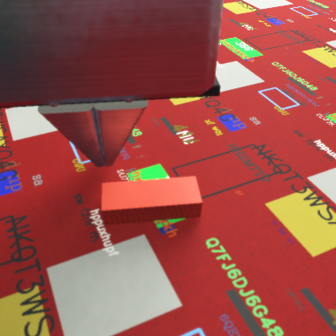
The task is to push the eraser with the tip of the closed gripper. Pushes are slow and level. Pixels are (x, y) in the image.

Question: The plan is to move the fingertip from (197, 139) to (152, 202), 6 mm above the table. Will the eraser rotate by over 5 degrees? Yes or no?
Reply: Yes
